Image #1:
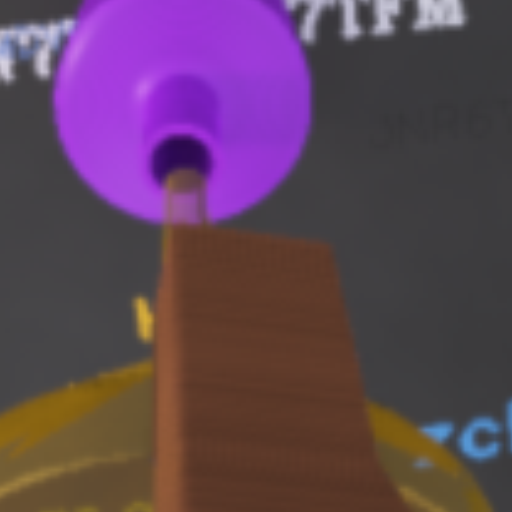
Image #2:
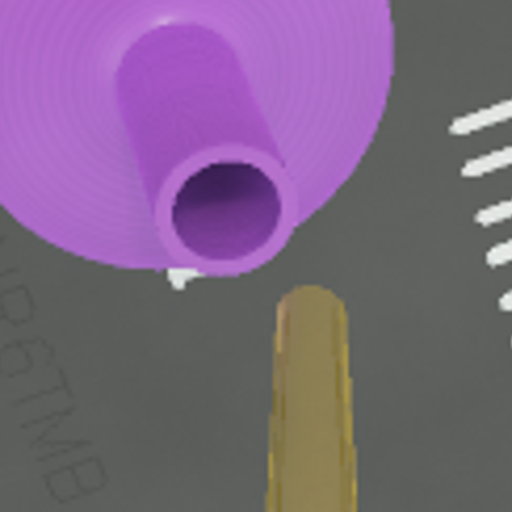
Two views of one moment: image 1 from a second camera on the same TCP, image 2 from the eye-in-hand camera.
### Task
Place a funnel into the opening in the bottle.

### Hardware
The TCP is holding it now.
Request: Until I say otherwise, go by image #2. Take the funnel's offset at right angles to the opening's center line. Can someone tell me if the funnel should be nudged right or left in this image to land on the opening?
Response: It should be nudged left.
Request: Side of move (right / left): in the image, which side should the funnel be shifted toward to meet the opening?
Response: Left
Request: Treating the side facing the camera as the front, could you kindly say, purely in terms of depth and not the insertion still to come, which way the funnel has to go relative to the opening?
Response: Toward the front
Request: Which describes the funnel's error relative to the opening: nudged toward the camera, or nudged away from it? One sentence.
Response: It's nudged away from the camera.
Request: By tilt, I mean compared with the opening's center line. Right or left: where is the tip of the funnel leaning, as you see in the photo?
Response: right
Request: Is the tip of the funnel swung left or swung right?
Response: It's swung right.
